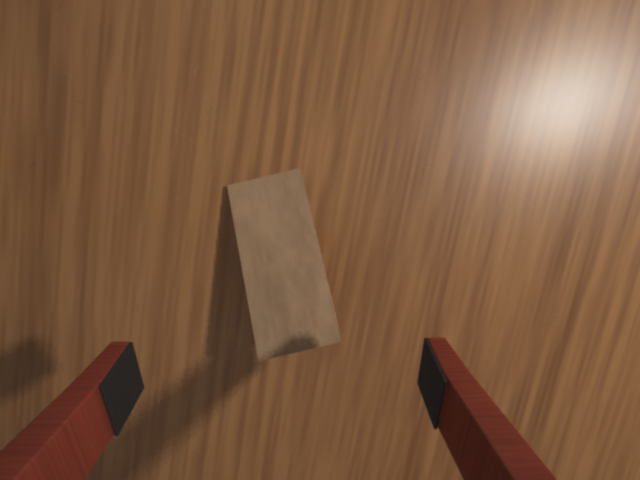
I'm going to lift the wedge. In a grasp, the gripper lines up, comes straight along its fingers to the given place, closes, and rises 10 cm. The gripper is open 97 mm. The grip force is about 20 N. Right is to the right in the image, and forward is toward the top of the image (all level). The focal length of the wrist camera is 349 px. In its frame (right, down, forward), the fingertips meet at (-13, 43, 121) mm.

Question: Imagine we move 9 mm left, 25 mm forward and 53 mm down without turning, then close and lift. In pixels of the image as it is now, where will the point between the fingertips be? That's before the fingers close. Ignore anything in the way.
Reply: (270, 260)

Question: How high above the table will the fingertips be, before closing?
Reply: 27 mm

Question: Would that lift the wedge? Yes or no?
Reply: No

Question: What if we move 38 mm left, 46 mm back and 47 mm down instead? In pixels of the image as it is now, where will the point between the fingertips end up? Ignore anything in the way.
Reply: (214, 402)

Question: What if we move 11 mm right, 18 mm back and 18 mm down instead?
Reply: (313, 380)

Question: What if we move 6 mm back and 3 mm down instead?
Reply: (282, 375)
